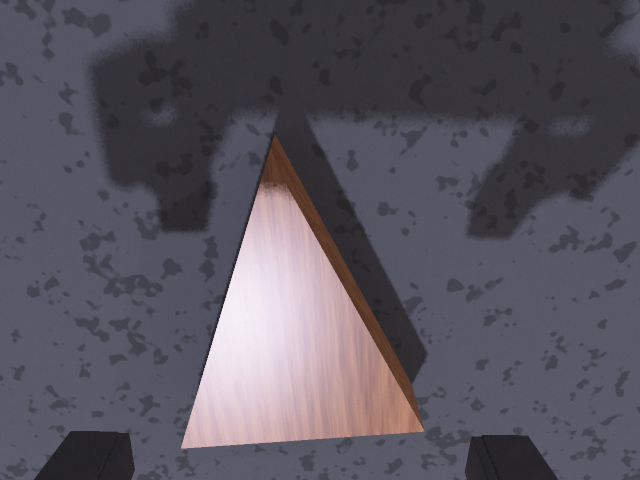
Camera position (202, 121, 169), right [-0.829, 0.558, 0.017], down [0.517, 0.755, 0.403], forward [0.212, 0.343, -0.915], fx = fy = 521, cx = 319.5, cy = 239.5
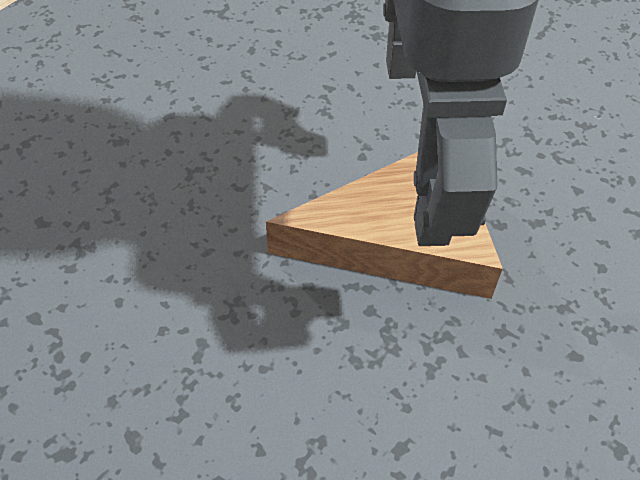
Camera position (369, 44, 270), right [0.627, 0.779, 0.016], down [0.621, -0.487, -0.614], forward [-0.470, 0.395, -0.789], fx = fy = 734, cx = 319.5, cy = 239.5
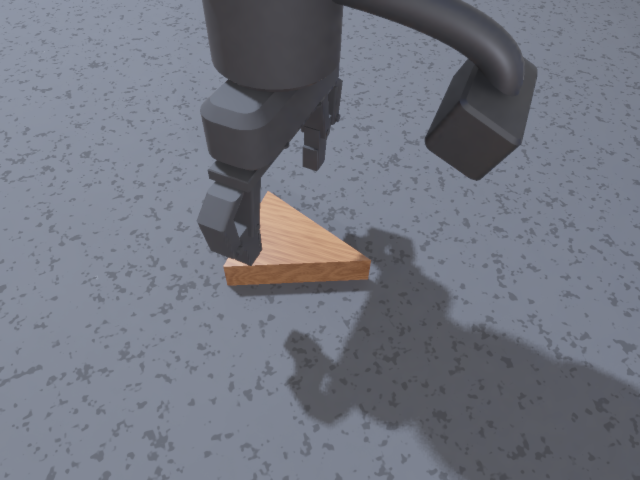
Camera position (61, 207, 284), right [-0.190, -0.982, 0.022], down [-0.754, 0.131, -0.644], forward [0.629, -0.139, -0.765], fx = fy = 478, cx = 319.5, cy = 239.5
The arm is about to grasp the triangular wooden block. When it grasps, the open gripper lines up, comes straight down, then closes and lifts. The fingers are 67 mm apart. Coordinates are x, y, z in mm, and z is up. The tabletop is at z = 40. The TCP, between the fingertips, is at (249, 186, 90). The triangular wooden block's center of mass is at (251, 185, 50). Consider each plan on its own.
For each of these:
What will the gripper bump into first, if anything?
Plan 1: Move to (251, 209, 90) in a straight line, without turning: Nothing
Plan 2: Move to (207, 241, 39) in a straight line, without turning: The triangular wooden block
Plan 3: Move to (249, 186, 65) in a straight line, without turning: Nothing
